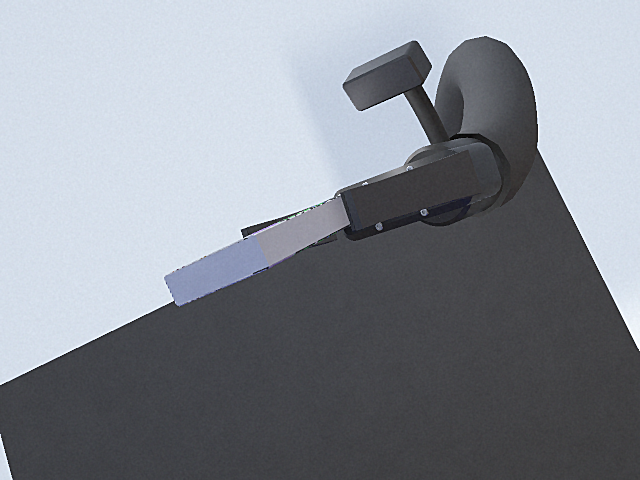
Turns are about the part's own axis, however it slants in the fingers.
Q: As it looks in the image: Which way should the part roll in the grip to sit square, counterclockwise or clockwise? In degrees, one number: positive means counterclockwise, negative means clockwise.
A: -4
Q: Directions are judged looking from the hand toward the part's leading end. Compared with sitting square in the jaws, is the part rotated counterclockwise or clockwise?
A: clockwise
